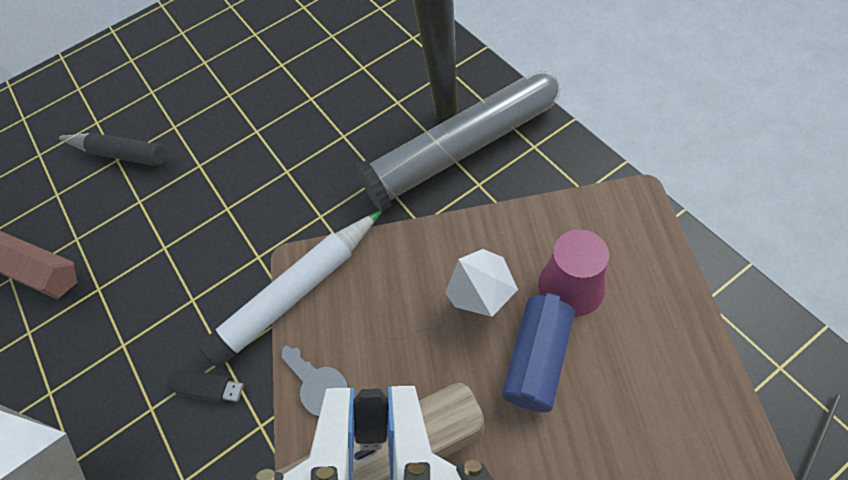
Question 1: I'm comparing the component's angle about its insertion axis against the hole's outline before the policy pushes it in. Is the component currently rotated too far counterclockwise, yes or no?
No.
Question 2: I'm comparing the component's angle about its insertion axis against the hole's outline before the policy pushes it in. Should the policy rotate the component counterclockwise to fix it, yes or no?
Yes.
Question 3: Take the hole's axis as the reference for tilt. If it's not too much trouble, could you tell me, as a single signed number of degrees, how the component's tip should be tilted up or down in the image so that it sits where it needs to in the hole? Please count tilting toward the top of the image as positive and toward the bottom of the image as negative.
+19.8°
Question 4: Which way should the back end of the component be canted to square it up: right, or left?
It should be canted left.
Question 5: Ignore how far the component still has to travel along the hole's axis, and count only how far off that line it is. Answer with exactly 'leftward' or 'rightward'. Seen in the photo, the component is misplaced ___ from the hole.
rightward
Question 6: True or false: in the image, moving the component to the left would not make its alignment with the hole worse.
True
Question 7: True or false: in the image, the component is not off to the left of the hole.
True
